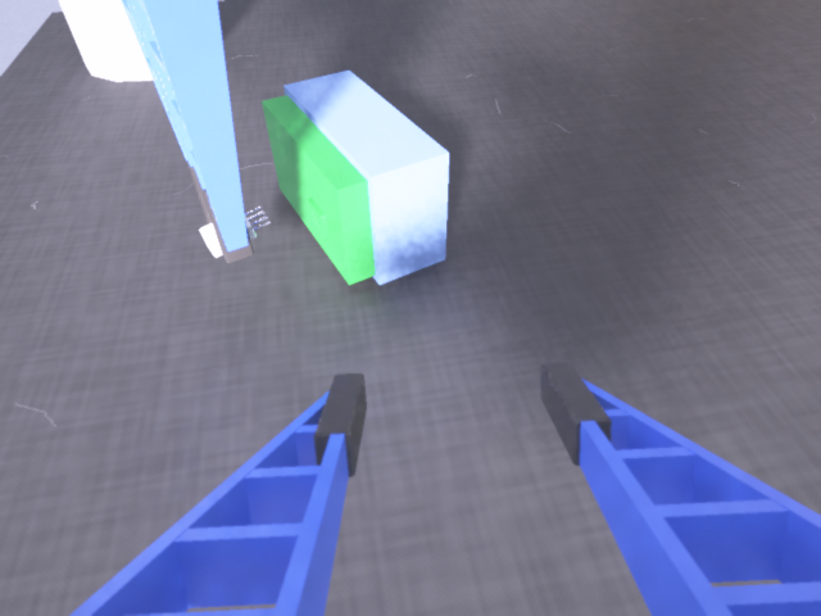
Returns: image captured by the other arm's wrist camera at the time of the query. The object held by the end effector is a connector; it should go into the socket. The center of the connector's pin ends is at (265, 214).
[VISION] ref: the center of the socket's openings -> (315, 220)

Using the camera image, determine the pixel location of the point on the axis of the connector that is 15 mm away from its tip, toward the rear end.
(224, 235)
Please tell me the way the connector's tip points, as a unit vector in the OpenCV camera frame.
[0.85, -0.48, 0.21]
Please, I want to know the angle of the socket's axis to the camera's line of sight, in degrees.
76
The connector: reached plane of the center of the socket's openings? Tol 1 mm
No
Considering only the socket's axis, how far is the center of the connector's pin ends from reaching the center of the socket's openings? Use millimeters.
18 mm
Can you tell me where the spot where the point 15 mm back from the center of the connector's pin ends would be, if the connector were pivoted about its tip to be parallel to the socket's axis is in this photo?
(221, 228)
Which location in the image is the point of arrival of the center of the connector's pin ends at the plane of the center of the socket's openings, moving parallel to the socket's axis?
(316, 198)
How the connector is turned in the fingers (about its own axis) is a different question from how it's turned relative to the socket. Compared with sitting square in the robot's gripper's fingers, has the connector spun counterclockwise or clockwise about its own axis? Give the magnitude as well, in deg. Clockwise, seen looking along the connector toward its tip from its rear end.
Unclear from this view: probably between 28° clockwise and 4° counterclockwise. I'd look again from closer, or from another side.
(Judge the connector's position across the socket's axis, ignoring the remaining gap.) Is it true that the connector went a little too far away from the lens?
No
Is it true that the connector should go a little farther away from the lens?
Yes
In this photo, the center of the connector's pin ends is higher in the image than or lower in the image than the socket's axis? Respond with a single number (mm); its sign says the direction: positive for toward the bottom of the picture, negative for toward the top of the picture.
-7
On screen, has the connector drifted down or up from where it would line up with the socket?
Up
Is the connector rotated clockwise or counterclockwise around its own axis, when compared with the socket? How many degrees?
Can't tell exactly from this view: somewhere between 28° clockwise and 5° counterclockwise. A closer look or another angle would help.
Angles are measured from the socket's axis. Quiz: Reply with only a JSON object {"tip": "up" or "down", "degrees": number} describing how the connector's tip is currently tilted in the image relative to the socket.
{"tip": "up", "degrees": 9}
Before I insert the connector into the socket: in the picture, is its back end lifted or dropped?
Dropped
